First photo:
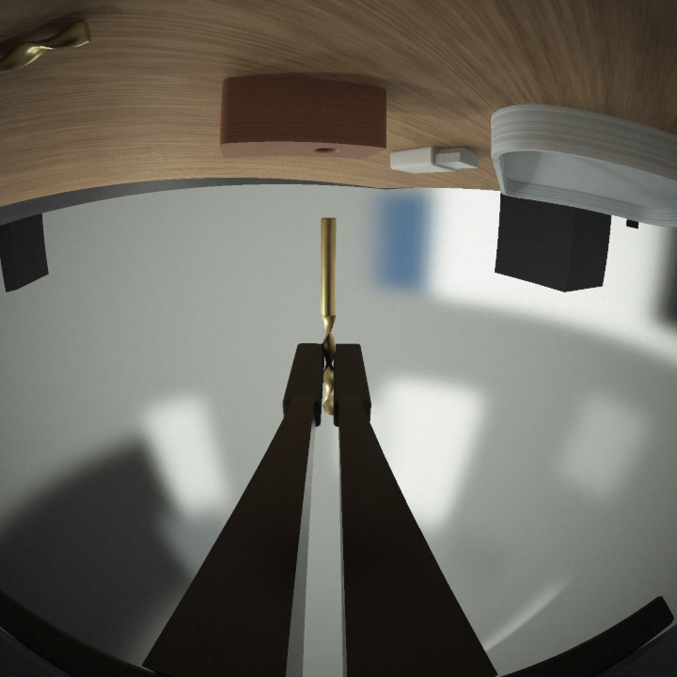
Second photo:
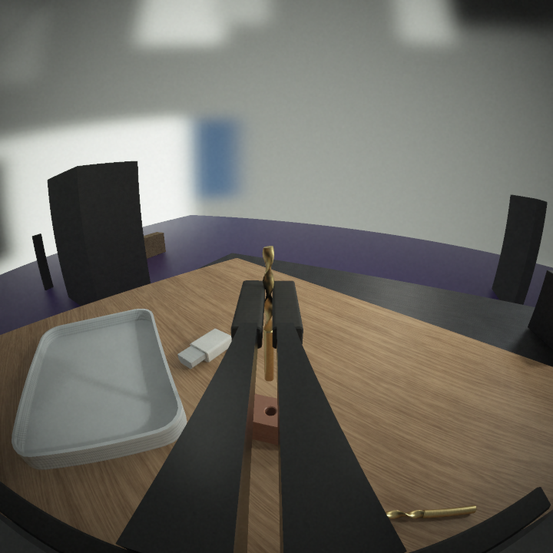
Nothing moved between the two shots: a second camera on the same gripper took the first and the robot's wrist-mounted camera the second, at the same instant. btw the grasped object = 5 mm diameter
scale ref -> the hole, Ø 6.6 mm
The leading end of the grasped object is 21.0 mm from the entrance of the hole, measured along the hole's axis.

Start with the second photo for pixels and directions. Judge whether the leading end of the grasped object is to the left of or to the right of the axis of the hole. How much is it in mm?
left, 0.6 mm
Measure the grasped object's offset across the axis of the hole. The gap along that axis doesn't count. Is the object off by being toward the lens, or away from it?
Away from the lens, 5.8 mm.
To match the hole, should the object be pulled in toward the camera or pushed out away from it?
Pulled in
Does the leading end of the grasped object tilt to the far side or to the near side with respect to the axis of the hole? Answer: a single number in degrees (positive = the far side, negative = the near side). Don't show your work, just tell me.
0.0
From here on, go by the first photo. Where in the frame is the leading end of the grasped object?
(328, 217)
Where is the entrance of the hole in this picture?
(326, 150)
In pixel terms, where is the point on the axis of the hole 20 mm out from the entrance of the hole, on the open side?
(326, 214)
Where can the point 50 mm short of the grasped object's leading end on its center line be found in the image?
(328, 360)
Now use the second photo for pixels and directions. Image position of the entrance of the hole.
(270, 410)
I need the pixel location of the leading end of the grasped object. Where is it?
(269, 378)
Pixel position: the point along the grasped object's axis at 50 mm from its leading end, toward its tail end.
(268, 296)
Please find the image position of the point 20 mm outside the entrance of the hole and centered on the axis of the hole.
(270, 387)
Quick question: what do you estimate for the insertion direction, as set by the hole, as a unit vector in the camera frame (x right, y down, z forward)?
[-0.01, 0.93, 0.37]
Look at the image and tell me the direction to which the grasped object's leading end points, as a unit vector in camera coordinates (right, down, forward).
[-0.01, 0.93, 0.37]
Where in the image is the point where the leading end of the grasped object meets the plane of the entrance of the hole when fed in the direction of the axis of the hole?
(269, 403)
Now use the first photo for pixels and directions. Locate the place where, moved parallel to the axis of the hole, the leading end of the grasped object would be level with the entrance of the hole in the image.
(329, 154)
